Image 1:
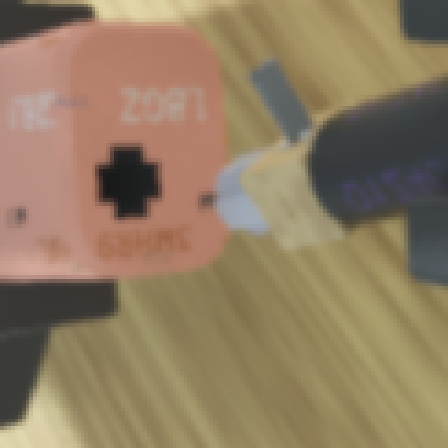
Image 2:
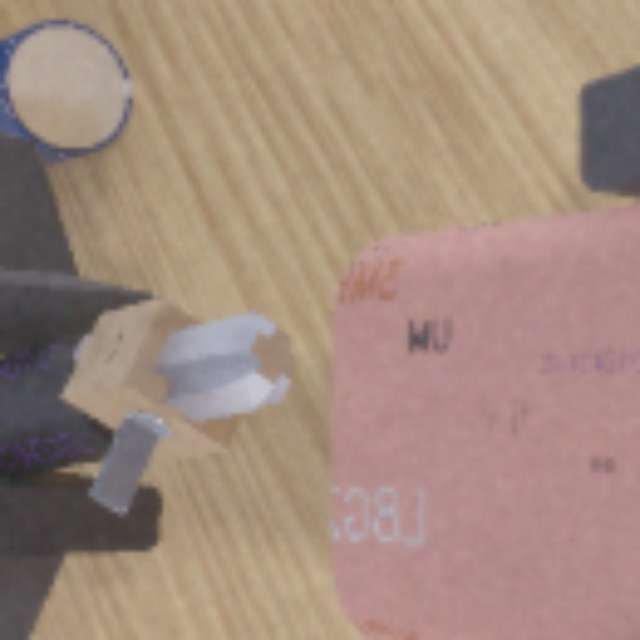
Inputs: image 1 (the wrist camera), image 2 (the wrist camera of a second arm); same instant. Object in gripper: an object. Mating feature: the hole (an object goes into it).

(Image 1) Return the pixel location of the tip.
(231, 200)

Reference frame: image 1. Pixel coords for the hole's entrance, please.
(129, 181)

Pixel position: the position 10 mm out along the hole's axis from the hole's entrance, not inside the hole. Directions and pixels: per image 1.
(175, 176)

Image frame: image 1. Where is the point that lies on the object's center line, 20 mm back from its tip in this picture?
(343, 169)

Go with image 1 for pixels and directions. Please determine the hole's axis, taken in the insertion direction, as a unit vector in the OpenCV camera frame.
[-0.69, 0.09, 0.72]

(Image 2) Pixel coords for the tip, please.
(275, 355)

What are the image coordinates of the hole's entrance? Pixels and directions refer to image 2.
(410, 388)

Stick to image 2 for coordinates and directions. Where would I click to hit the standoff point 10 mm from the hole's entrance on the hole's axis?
(332, 391)

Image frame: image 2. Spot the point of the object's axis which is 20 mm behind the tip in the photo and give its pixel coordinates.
(147, 385)

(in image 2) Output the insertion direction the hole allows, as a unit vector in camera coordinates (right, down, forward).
[0.74, 0.00, -0.67]

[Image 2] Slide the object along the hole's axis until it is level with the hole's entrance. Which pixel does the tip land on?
(419, 347)

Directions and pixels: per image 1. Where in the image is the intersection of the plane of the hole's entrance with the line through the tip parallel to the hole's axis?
(137, 208)

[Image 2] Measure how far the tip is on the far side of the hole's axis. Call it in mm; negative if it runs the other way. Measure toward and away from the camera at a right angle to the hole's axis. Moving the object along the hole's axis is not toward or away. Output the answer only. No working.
+1.2

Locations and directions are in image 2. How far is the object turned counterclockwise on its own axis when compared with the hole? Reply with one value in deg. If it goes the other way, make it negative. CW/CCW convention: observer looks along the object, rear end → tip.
+30

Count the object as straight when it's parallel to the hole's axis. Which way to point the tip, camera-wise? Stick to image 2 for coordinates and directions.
Toward the camera.

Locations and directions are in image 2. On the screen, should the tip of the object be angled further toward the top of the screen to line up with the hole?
No

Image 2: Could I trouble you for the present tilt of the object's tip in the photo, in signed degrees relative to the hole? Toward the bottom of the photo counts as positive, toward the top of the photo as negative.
-6°

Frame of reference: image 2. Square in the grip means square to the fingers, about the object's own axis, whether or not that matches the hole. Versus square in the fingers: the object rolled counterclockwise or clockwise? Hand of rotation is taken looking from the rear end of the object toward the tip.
counterclockwise

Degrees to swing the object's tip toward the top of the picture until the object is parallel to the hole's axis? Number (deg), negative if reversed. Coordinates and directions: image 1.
+6
